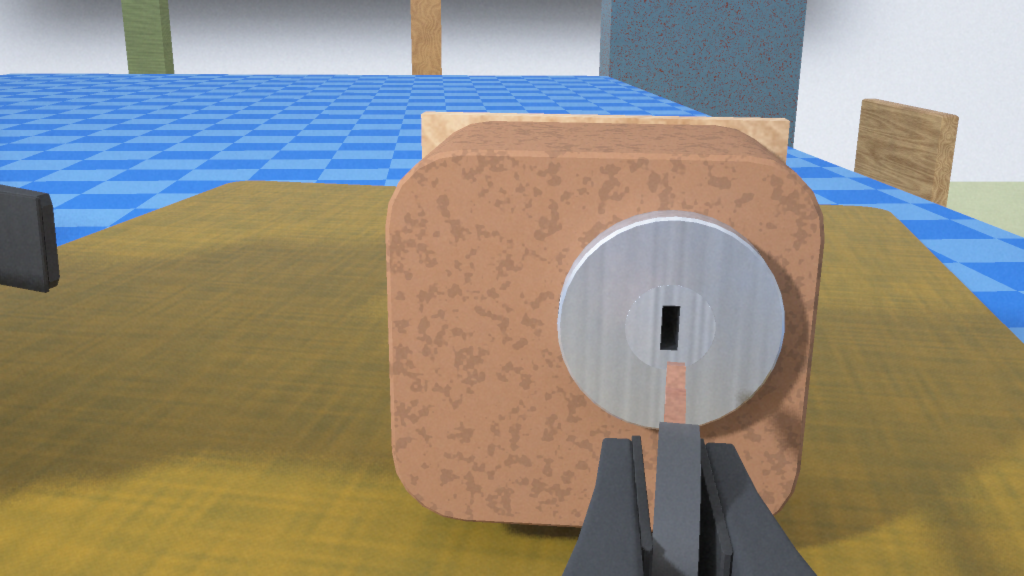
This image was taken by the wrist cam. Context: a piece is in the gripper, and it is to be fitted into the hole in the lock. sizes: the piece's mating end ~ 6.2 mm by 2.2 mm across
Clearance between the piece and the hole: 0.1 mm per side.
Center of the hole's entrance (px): (670, 327)
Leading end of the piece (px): (675, 369)
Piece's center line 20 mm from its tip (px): (673, 437)
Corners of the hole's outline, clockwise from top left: (662, 305), (680, 305), (677, 350), (659, 349)
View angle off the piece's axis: 21.0 degrees
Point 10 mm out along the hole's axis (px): (675, 353)
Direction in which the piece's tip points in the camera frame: [0.17, -0.28, 0.94]
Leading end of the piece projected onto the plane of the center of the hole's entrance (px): (669, 339)

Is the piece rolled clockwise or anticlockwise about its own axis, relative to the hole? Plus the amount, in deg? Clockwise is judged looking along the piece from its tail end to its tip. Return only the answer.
0.0 degrees

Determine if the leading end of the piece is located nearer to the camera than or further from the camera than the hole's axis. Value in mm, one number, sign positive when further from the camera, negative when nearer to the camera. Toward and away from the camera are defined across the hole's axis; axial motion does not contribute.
1.6

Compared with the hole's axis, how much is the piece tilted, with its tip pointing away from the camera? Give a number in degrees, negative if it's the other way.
1.3
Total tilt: 5.0 degrees
